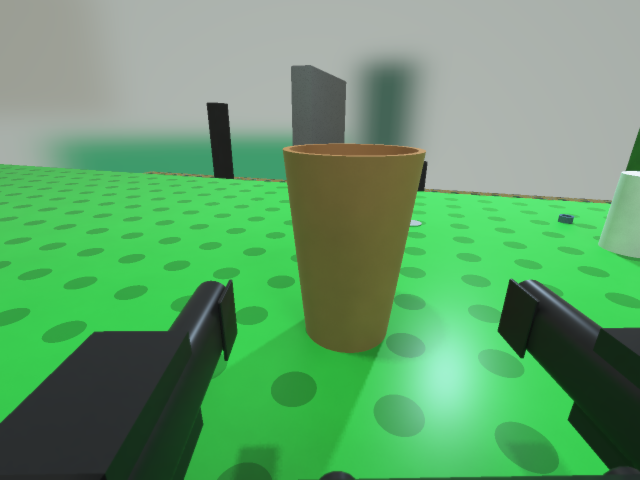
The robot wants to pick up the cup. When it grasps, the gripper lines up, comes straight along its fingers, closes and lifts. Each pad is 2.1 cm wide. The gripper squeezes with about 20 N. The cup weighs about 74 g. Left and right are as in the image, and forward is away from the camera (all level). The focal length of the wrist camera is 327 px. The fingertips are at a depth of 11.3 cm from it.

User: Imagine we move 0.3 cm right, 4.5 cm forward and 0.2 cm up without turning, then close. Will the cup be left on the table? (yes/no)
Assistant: yes
